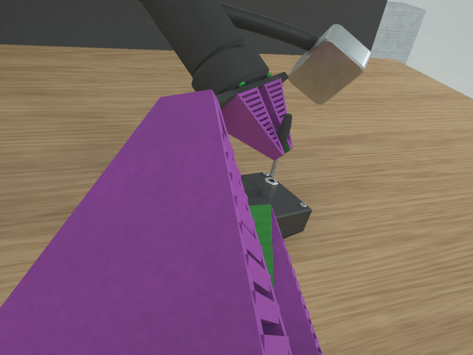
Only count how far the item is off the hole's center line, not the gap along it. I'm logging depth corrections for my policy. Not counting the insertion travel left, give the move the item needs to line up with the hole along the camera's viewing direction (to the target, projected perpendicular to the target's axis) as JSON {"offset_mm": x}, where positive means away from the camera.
{"offset_mm": -2.9}
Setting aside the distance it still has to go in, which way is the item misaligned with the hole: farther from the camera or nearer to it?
Farther
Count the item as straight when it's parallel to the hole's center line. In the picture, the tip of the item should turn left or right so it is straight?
left
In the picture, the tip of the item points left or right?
right
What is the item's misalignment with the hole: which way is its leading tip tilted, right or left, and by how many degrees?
Right, 3 degrees
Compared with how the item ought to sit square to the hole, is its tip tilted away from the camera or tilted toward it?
Away from the camera
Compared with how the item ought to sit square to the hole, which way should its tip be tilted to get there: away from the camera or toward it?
Toward it
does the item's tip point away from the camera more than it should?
yes
